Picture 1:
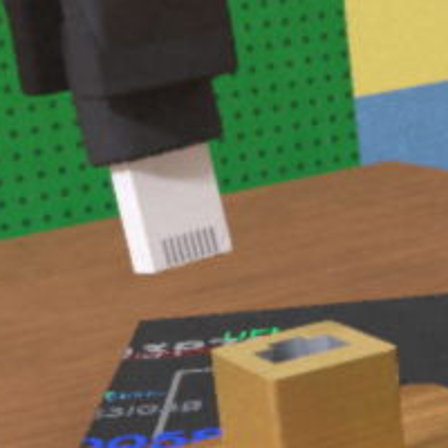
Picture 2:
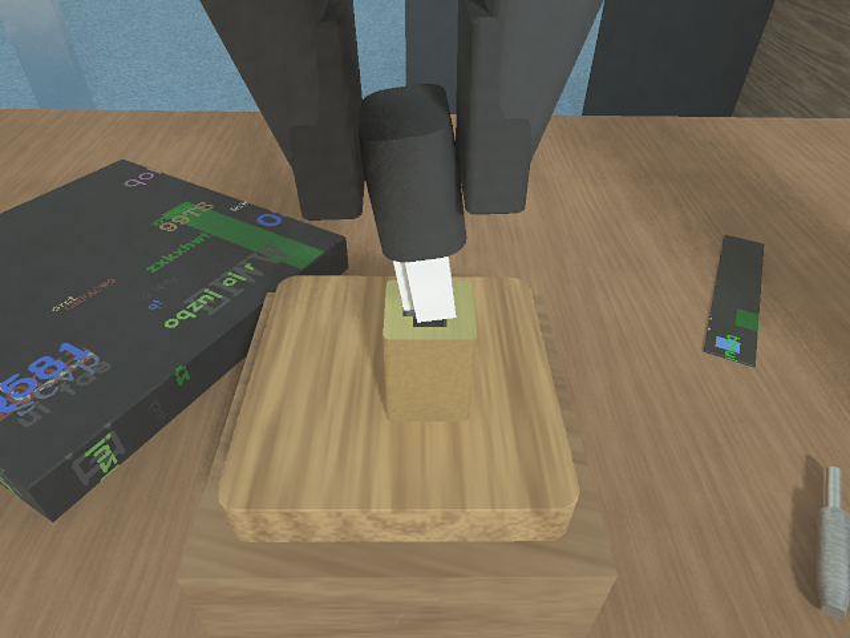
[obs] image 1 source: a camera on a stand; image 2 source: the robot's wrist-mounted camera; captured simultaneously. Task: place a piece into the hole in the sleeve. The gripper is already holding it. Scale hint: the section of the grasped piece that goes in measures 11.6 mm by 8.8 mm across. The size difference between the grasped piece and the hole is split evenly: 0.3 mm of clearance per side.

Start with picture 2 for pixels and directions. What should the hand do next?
Tilt the piece's top 9 degrees right and 4 degrees away from the camera, pivoting on its tip. Move the piece 1 mm left and 16 mm away from the camera. Then guide it straight in.
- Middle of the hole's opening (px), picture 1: [301, 348]
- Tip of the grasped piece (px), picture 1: [184, 262]
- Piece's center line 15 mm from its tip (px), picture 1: [157, 152]
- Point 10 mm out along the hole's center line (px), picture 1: [293, 279]
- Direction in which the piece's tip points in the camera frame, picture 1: [0.23, 0.97, 0.06]
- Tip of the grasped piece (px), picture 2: [435, 298]
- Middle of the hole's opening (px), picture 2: [429, 308]
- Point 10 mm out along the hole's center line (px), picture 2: [430, 270]
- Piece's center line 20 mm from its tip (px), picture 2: [418, 201]
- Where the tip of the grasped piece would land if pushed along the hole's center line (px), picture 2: [432, 361]
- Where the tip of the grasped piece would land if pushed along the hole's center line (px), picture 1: [197, 376]
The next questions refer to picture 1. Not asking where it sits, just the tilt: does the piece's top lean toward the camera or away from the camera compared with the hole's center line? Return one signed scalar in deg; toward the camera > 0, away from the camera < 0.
-7
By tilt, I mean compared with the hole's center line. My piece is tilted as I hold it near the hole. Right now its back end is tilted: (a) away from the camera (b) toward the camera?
a
